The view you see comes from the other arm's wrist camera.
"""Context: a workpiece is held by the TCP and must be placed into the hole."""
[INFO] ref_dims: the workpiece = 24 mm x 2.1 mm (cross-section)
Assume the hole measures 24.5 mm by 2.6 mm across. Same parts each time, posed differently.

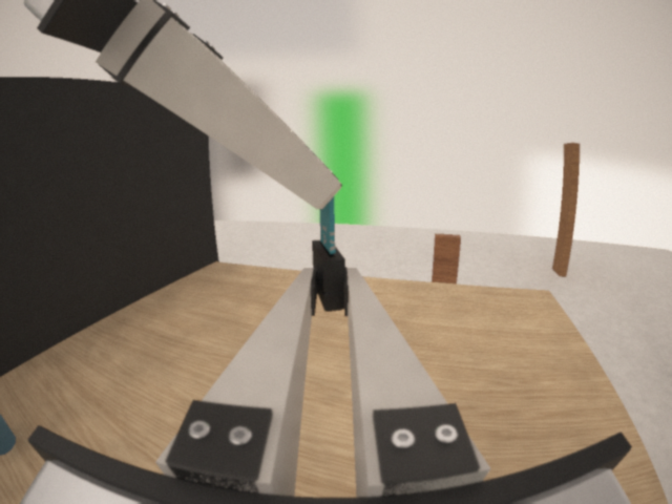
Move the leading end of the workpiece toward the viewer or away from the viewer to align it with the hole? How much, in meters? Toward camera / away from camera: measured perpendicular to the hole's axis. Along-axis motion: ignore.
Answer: 0.0000 m

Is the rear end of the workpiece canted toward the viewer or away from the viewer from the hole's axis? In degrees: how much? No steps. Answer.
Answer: Away, 3 degrees

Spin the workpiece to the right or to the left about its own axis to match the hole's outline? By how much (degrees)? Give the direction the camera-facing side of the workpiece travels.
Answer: 0 degrees

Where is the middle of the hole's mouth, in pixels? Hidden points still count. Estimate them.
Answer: [326, 248]

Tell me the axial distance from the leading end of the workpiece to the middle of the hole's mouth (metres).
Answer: 0.0009 m

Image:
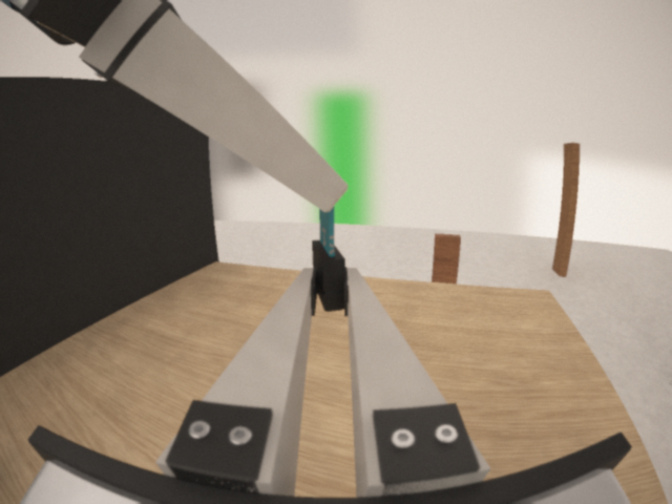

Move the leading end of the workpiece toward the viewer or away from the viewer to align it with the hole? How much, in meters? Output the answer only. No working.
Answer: Away, 0.0001 m

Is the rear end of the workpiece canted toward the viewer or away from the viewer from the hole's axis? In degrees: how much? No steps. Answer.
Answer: 0 degrees

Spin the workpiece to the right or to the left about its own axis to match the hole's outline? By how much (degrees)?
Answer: 0 degrees

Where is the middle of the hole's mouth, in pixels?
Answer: [326, 248]

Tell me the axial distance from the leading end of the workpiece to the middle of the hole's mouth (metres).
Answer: 0.0002 m

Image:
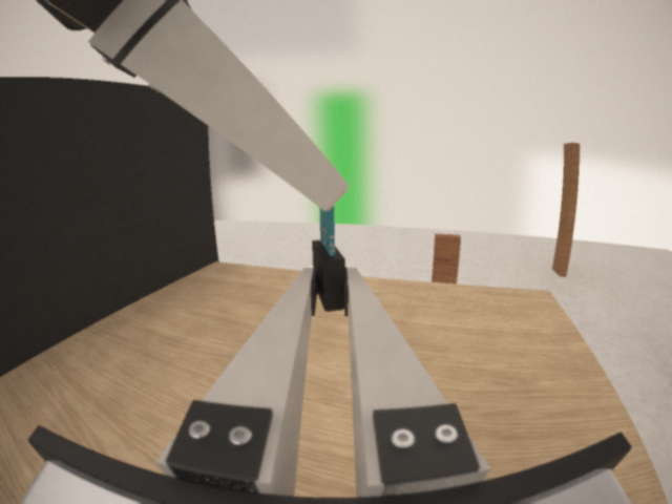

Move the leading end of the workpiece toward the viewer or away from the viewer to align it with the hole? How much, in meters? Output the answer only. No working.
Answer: 0.0000 m

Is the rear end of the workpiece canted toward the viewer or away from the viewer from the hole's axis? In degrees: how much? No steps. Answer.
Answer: 0 degrees

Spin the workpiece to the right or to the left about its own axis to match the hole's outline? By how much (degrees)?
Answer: 0 degrees

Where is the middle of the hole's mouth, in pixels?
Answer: [326, 248]

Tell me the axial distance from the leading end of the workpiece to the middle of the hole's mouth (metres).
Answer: 0.0003 m

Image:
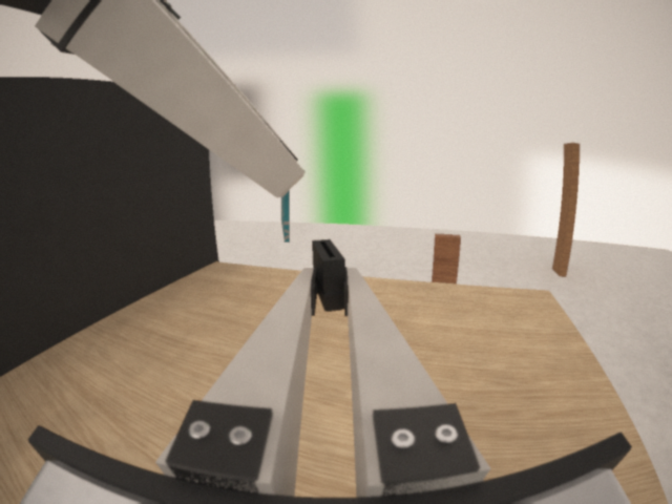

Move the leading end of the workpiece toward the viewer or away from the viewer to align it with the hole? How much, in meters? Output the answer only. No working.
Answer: Away, 0.0026 m

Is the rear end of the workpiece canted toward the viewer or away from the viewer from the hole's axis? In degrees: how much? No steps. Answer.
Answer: Toward, 9 degrees

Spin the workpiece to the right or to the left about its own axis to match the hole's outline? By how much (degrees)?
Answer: 0 degrees

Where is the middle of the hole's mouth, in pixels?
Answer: [326, 248]

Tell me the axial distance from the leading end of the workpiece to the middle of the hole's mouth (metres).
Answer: 0.0096 m

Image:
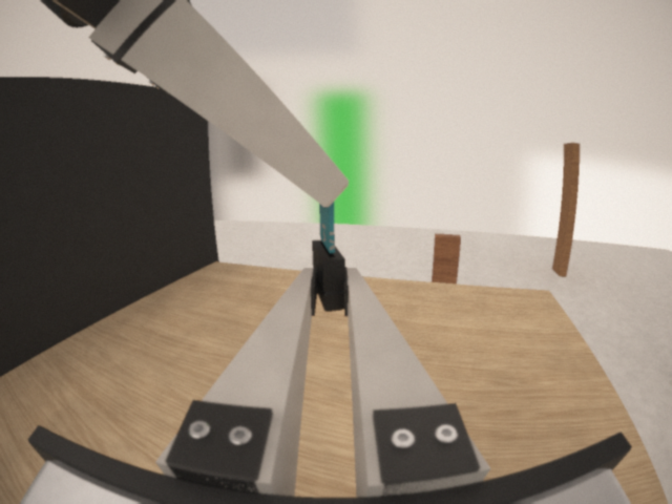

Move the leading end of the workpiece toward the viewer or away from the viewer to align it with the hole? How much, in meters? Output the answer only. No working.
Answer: 0.0000 m

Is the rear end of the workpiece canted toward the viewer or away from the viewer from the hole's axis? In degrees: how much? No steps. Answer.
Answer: 0 degrees

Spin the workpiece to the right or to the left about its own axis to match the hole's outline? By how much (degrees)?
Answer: 0 degrees

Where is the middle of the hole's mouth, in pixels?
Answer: [326, 248]

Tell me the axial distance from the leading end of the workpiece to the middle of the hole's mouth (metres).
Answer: 0.0018 m

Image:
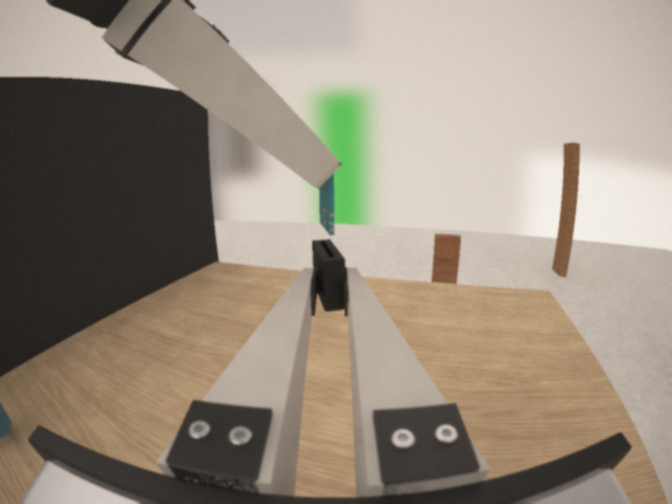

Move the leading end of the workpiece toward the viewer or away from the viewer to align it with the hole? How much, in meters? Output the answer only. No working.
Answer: Away, 0.0002 m

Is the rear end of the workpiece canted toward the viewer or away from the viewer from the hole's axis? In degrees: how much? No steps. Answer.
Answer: 0 degrees

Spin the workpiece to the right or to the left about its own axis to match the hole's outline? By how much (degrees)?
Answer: 0 degrees

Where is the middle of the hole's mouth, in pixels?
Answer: [326, 248]

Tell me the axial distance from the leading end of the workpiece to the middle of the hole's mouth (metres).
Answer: 0.0093 m

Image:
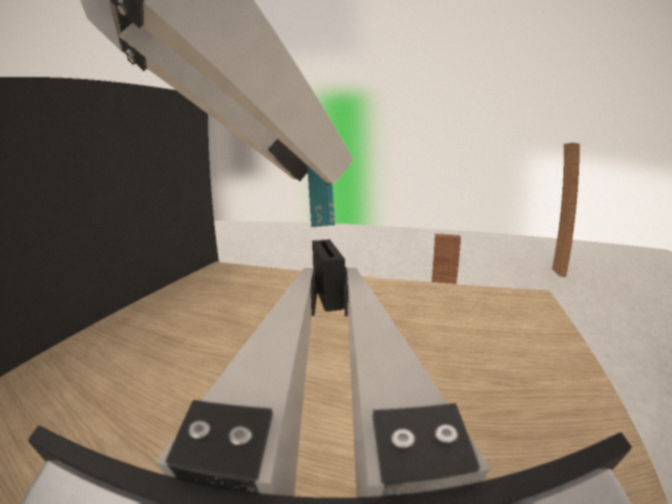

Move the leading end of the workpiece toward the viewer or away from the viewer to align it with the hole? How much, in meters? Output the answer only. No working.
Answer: Away, 0.0015 m

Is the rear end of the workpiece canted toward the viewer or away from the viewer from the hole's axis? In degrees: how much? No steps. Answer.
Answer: Away, 14 degrees

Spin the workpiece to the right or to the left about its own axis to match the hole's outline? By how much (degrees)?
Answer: Left, 12 degrees

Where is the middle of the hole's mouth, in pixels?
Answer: [326, 248]

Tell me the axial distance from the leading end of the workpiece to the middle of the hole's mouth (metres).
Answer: 0.0107 m

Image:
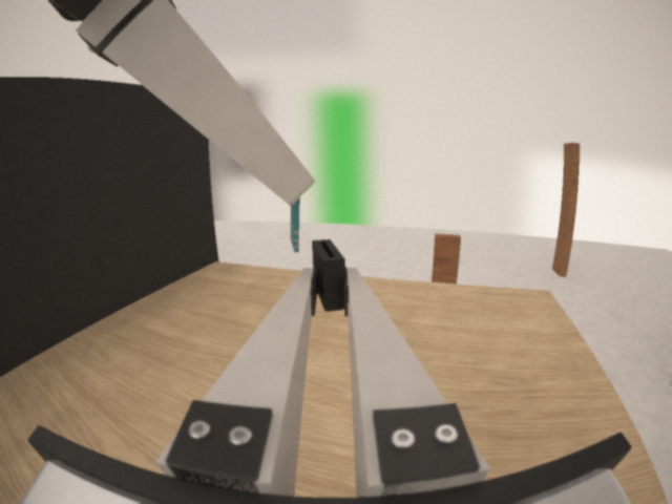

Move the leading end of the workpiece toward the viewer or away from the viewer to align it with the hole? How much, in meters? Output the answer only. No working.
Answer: Away, 0.0015 m

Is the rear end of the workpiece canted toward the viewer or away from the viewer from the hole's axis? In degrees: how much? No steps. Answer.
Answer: Away, 2 degrees

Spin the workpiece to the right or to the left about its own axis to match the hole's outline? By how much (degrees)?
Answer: Right, 1 degree

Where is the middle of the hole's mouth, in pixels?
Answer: [326, 248]

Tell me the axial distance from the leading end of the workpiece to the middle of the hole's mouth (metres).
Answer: 0.0028 m
